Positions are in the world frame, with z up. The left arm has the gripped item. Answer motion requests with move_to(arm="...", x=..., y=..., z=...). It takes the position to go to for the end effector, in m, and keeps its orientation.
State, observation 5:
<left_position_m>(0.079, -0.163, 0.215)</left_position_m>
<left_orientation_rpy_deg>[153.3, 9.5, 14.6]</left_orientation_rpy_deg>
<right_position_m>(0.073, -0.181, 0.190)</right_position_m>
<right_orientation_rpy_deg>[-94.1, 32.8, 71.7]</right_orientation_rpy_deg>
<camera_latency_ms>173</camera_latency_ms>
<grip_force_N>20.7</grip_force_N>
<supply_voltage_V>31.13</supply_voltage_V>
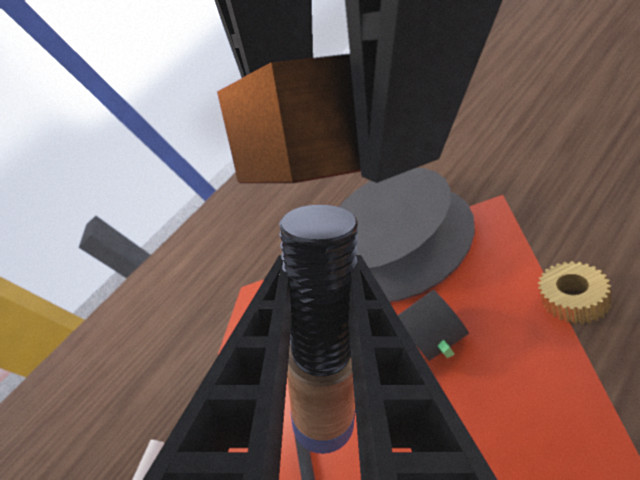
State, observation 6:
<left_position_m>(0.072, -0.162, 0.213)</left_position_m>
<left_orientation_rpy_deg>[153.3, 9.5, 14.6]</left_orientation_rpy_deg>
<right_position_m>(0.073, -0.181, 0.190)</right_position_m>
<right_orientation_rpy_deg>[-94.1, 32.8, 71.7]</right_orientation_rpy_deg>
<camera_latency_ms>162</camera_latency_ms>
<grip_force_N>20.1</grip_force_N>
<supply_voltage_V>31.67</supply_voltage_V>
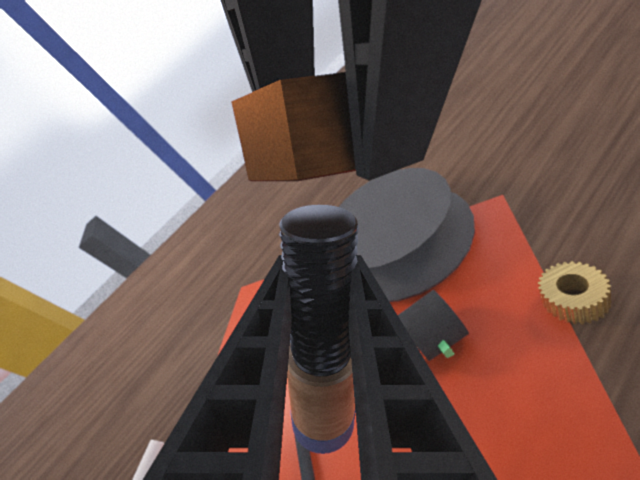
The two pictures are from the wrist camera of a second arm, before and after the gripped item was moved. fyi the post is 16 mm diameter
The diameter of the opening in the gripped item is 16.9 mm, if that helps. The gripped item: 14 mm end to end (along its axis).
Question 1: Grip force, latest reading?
20.1 N
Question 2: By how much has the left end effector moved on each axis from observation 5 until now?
(-0.007, 0.001, -0.002)
